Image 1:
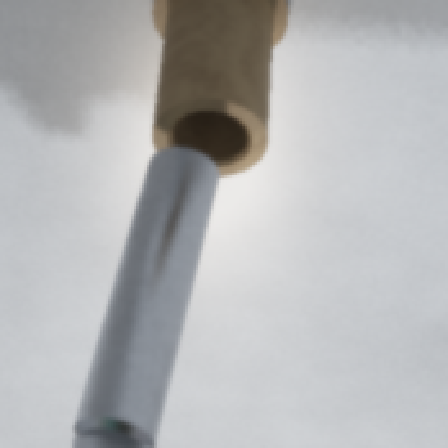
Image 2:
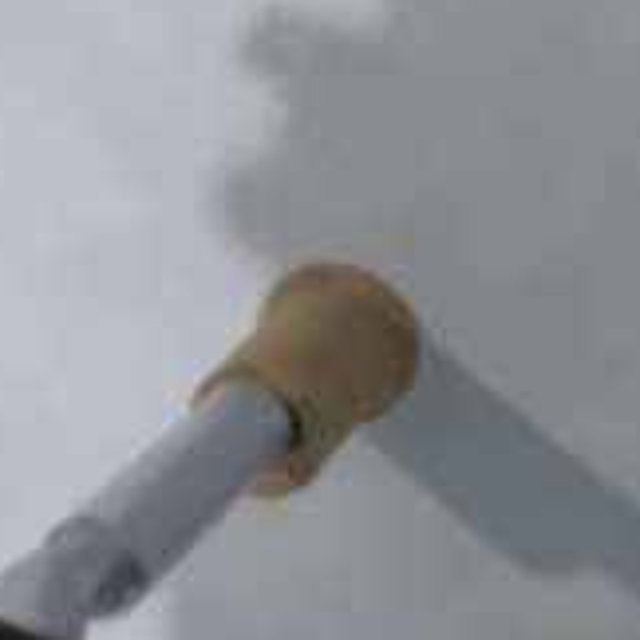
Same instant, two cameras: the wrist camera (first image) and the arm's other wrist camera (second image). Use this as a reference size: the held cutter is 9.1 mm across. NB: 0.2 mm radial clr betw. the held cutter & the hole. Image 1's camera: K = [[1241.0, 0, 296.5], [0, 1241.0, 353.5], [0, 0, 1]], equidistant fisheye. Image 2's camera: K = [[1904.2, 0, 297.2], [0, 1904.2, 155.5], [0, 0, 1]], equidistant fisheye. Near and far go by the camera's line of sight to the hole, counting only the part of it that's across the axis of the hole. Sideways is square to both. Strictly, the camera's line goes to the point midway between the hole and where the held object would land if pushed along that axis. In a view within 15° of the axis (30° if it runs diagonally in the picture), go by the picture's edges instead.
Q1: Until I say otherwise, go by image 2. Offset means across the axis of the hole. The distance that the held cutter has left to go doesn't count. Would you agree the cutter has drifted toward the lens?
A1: Yes
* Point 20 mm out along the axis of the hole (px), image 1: (199, 268)
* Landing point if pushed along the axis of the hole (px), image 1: (187, 143)
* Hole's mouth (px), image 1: (209, 139)
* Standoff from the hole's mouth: 3.8 mm

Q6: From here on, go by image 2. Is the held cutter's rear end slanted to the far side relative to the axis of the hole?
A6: No

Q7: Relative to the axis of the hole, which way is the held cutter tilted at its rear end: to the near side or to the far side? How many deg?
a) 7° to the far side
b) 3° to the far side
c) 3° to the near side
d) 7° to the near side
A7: d
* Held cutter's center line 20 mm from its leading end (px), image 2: (174, 493)
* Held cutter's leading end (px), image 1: (185, 166)
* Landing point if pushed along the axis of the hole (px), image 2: (262, 408)
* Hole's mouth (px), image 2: (256, 432)
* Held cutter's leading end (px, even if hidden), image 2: (248, 423)
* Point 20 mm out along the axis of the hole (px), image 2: (173, 523)

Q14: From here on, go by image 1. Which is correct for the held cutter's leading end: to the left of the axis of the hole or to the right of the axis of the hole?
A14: Left

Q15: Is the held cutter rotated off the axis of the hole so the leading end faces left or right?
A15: Right

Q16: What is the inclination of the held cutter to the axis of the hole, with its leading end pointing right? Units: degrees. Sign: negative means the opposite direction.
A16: +8
